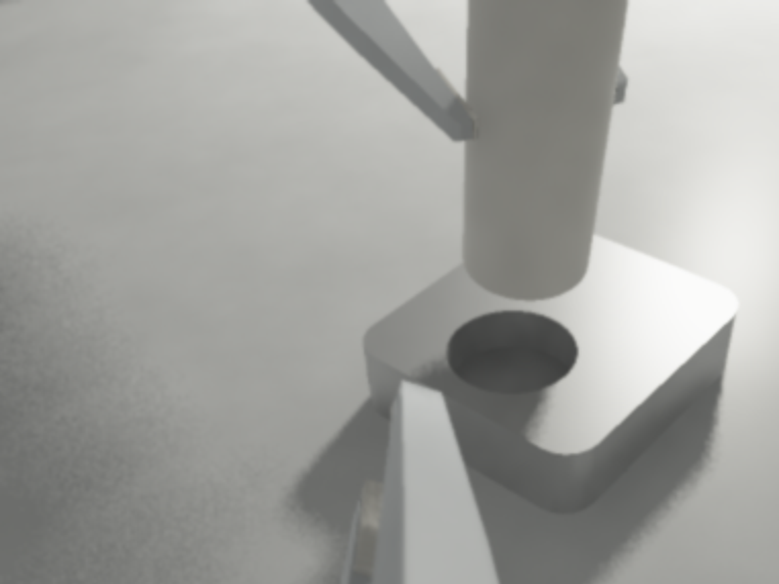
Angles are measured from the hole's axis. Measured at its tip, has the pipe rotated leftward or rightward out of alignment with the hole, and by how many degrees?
Leftward, 3°

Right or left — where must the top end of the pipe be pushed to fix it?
It must be pushed to the left.

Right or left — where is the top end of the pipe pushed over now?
It is pushed over to the right.

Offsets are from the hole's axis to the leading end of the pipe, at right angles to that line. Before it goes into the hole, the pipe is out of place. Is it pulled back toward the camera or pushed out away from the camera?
Pushed out

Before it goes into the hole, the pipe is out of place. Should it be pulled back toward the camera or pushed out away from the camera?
Pulled back

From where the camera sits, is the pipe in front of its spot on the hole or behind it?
behind

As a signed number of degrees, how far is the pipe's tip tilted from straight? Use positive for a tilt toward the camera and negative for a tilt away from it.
-6°

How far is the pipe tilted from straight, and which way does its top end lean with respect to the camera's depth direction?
6 degrees, top end toward the camera

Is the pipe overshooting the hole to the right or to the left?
right

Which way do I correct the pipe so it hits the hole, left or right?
left
